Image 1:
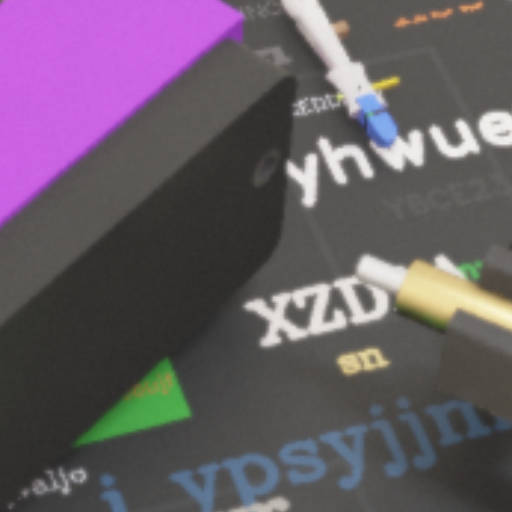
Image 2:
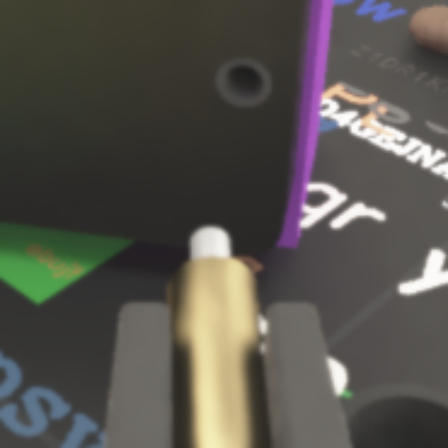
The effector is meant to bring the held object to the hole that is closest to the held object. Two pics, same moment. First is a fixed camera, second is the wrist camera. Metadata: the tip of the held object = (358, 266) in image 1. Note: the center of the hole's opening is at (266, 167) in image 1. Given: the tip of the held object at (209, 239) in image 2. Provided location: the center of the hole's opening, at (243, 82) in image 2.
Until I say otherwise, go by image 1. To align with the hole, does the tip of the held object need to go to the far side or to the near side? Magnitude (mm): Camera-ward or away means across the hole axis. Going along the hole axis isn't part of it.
near side, 9 mm
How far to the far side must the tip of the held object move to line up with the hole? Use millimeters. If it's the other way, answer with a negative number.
-9
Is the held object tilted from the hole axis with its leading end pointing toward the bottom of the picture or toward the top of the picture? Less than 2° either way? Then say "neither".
down
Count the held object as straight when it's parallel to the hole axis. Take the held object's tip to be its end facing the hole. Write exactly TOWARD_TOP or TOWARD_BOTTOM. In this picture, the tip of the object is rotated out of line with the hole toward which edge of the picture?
TOWARD_BOTTOM
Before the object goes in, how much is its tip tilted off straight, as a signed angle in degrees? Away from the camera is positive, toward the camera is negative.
-7°
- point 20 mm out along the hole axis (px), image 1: (343, 217)
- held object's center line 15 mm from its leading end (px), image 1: (424, 294)
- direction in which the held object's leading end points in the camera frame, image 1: [-0.88, -0.36, 0.30]
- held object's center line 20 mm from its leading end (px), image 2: (215, 335)
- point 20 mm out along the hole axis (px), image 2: (222, 155)
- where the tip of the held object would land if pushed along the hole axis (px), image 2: (237, 141)
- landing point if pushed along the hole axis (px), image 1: (261, 203)
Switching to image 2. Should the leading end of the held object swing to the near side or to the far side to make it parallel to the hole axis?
near side
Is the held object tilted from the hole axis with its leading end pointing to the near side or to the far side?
far side
